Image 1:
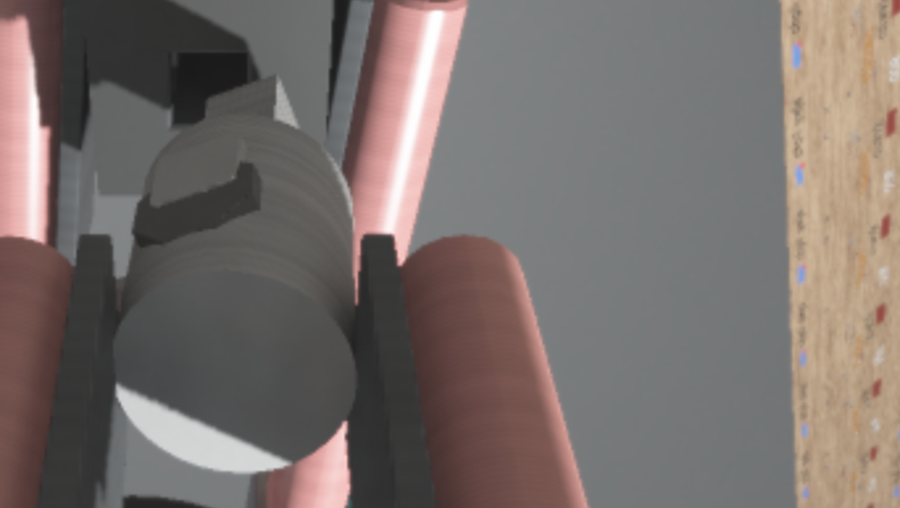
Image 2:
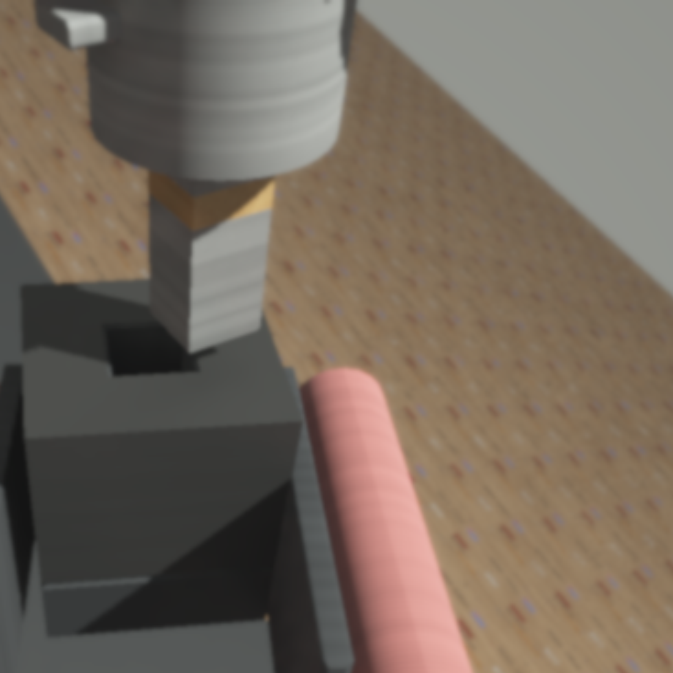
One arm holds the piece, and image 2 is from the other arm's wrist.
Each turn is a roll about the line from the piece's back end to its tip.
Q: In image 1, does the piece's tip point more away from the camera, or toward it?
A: Away

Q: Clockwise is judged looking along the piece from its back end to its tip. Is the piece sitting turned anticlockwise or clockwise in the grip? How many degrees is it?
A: Anticlockwise, 22°
